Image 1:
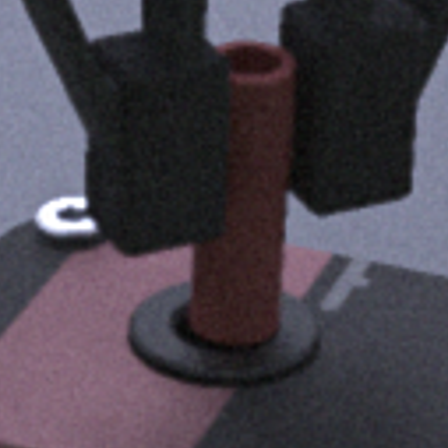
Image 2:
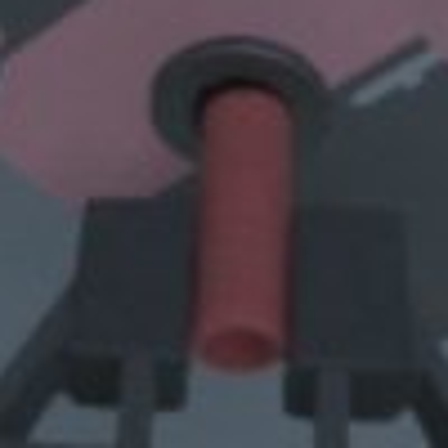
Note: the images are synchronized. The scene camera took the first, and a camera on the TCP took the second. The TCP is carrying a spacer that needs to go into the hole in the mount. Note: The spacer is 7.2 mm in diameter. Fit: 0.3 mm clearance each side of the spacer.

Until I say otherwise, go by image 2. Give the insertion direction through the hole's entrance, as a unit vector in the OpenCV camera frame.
[0.09, -0.70, 0.71]
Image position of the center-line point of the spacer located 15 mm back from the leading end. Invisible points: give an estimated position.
(241, 260)
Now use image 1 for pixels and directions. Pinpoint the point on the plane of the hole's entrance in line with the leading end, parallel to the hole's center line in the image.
(234, 323)
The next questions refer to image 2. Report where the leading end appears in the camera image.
(246, 120)
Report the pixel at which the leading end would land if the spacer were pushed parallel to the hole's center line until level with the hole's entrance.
(246, 118)
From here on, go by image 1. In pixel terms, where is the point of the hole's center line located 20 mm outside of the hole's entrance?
(231, 99)
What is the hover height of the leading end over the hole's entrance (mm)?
0.3
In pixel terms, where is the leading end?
(234, 320)
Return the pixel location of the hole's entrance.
(224, 323)
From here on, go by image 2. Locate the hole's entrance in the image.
(239, 115)
